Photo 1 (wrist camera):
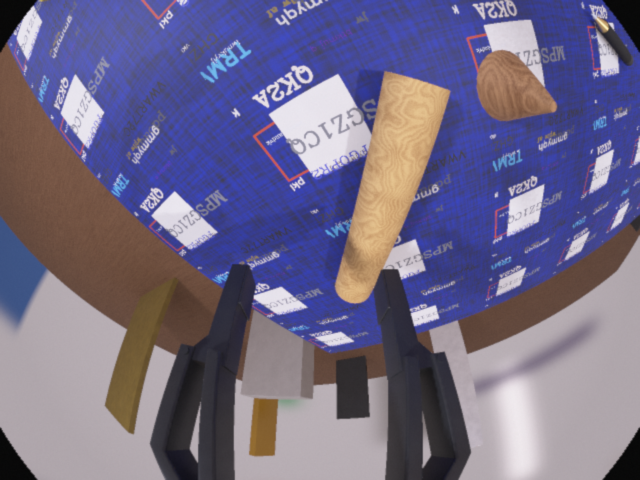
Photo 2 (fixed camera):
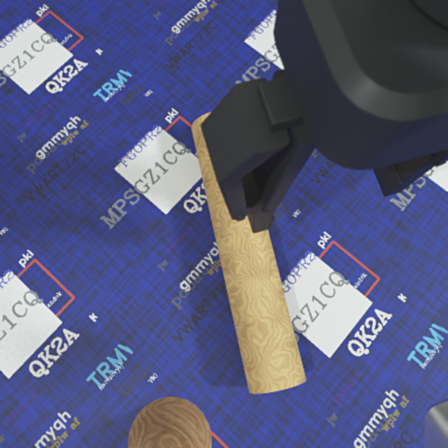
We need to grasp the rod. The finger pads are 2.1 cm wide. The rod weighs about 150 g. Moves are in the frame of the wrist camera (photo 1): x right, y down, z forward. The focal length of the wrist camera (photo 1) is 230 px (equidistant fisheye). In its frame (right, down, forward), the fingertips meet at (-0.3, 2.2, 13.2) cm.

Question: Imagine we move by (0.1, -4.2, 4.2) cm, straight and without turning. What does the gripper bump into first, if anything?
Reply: The rod

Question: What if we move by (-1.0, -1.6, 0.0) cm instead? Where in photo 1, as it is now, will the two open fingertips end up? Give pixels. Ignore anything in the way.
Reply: (236, 249) and (360, 254)
